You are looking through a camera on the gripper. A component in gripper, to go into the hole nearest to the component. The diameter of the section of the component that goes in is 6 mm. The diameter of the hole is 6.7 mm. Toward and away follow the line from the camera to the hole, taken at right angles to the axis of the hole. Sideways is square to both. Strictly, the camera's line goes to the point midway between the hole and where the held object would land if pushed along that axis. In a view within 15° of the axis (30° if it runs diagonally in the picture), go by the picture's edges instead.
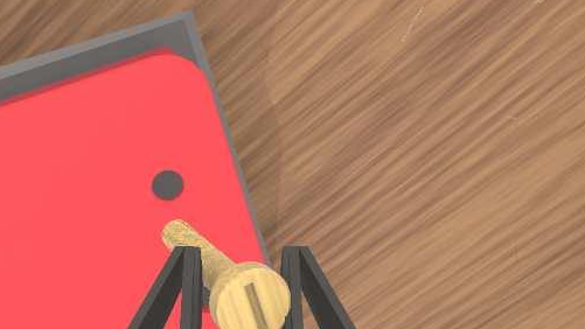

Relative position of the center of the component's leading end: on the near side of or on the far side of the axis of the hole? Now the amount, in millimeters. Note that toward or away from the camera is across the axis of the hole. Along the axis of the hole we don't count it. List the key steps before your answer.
Tip at (176, 234), hole at (168, 186)
Gap along the axis ≈ 10.6 mm
Pushed straight in, it lands at (168, 217)
Its miss has a component of 28.4 px to the far side
Scale that way ≈ 4.57 px/mm
Offset = 28.4 / 4.57 = 6.2 mm
=> 6.2 mm to the far side
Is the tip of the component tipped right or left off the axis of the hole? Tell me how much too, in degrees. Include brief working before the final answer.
Tip at (176, 234)
30 mm back along its center line: (227, 281)
If it were straight, that would be at (203, 298)
The difference has a component of 29.0 px right
At about 6.42 px/mm, that's 29.0 / 6.42 = 4.5 mm
Its back end leans asin(4.5 / 30) = 9° that way, so its tip points left
=> 9° left
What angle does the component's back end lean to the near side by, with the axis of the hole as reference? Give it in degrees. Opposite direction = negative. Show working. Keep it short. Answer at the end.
Tip at (176, 234)
30 mm back along its center line: (227, 281)
If it were straight, that would be at (203, 298)
The difference has a component of 3.8 px to the near side
At about 5.74 px/mm, that's 3.8 / 5.74 = 0.7 mm
Its back end leans asin(0.7 / 30) = 1° that way, so its tip points to the far side
=> 1
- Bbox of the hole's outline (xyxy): [152, 170, 184, 201]
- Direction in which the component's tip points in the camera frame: [-0.35, -0.22, 0.91]
